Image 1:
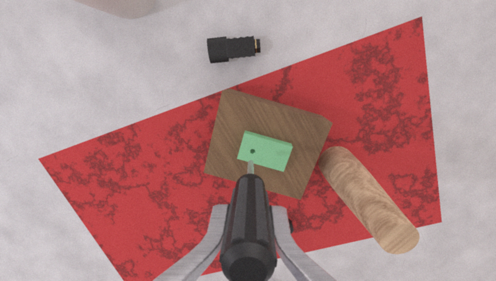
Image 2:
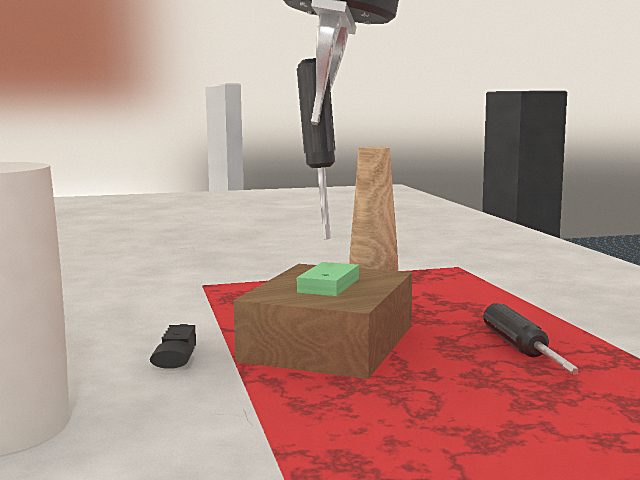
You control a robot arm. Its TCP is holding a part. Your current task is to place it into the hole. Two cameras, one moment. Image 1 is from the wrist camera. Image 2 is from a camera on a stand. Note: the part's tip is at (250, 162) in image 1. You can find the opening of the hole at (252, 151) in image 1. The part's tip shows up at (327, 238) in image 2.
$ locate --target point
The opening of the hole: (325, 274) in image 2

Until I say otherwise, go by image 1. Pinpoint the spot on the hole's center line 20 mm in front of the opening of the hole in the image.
(251, 159)

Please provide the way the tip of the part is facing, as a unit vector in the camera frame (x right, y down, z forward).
[0.01, -0.24, 0.97]

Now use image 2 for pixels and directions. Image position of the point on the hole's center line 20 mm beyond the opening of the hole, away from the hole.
(325, 245)

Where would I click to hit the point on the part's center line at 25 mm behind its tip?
(324, 201)

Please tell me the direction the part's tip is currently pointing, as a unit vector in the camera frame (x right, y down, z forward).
[0.09, 0.99, 0.13]

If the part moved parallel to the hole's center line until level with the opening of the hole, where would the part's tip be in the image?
(327, 274)

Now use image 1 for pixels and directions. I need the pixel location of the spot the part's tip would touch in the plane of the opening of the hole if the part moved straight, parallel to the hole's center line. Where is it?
(252, 152)

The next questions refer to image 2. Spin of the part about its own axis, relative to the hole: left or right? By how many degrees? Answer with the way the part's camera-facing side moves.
Unclear from this view: somewhere between 20° left and 27° right. A closer look or another angle would help.

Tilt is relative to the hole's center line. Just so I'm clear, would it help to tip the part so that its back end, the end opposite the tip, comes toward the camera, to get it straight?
Yes

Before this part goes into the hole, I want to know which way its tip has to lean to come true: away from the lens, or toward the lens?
Away from the lens
